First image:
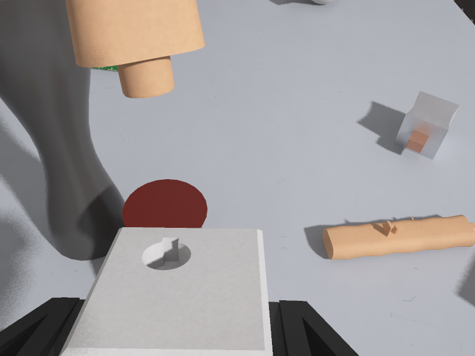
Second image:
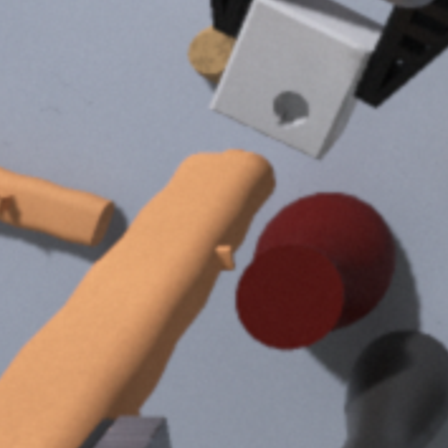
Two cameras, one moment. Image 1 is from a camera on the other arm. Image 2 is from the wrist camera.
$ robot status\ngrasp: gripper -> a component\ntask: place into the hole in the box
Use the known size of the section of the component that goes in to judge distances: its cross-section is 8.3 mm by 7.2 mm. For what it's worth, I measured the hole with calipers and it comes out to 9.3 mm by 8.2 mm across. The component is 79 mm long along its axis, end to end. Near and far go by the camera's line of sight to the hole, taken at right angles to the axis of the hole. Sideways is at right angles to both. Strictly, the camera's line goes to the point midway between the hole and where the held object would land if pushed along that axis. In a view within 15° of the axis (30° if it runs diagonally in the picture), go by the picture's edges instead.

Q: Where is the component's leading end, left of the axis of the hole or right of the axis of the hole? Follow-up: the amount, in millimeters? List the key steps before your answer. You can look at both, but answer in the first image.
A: Leading end at (149, 91), hole at (166, 255)
Gap along the axis ≈ 27.9 mm
Pushed straight in, it lands at (162, 256)
Its miss has a component of 4.6 px left
Scale that way ≈ 6.08 px/mm
Offset = 4.6 / 6.08 = 0.8 mm
So: 0.8 mm left
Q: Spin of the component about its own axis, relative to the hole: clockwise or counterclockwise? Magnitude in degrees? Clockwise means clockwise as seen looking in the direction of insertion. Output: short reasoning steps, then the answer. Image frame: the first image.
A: Across its leading end, its midline runs from (124, 96) to (173, 85)
Matched to the hole, that would run from (124, 93) to (174, 88)
So it's rolled about 28° counterclockwise
So: 28° counterclockwise
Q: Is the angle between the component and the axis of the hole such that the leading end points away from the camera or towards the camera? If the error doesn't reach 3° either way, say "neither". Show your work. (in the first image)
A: If it were straight, the component would be seen about 76° from end-on
It's seen about 76° from end-on
Its back end leans 76 - 76 = 0°
So: neither
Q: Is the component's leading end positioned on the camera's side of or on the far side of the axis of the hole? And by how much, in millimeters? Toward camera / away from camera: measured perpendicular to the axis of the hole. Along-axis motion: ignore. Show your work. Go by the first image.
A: The first image: leading end at (149, 91), hole at (166, 255)
The second image: leading end at (237, 164), hole at (291, 108)
Let g be the gap along the axis, d the offset away from the first image's camera, and s the offset to the right in the first image
s ≈ -0.8 mm
In the first image it looks 22.6 mm out along the axis: 0.82 g + 0.58 d = 22.6
In the second image it looks 0.5 mm across the axis (down is positive): 0.5 d - 0.87 s = 0.5
Solving: g = 27.8 mm, d = -0.4 mm
So: 0.4 mm to the camera's side
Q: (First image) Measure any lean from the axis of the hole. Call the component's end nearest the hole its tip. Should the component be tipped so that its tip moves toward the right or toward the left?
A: Its tip should move toward the left.
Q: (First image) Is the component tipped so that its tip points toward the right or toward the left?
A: Its tip points toward the right.
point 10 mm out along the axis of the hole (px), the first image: (162, 202)
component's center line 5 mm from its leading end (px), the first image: (142, 54)
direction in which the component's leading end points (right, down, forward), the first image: [0.09, 0.89, 0.45]
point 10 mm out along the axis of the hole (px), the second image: (272, 126)
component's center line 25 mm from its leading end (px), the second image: (183, 239)
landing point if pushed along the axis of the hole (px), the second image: (294, 107)
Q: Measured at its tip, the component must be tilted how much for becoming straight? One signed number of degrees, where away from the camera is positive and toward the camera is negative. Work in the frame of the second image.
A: -3°
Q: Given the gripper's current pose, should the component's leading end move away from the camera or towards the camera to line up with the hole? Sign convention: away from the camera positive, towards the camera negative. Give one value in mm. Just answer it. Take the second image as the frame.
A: 0.7
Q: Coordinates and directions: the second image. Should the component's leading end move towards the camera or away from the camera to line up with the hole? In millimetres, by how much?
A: 0.7 mm away
